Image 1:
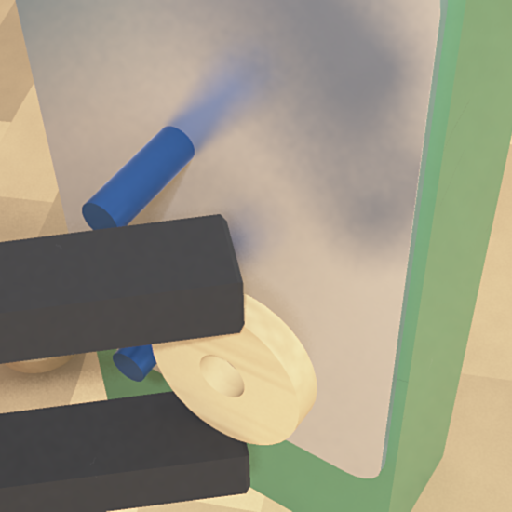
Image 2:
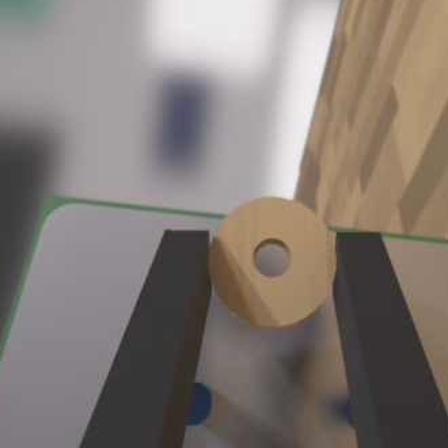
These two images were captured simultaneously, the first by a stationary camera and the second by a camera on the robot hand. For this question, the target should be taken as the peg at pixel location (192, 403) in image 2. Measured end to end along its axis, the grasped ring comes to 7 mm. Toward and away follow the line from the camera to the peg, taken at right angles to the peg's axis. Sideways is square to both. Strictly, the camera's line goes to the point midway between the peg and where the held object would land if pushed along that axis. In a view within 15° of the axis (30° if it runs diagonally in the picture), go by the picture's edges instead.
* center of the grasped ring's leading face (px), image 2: (272, 262)
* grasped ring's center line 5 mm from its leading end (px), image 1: (227, 369)
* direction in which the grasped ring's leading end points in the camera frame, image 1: [0.61, -0.53, 0.59]

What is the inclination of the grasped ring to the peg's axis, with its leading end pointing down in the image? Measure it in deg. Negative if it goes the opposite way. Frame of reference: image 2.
0
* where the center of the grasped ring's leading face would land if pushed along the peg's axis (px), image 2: (270, 265)
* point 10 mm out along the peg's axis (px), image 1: (69, 250)
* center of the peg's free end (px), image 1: (99, 221)
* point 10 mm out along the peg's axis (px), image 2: (191, 406)

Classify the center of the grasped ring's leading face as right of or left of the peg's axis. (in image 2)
right

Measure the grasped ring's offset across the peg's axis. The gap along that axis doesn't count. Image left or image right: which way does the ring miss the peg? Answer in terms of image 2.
Image right
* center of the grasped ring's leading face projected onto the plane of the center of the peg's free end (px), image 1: (249, 343)
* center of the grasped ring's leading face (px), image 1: (241, 354)

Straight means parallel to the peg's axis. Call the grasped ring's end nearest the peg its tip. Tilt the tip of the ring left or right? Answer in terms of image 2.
Left

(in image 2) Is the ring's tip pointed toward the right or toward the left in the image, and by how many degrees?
Toward the right, 7°

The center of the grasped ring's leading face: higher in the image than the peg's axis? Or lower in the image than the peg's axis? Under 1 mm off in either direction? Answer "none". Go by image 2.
higher

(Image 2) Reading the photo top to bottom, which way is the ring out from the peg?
Toward the top
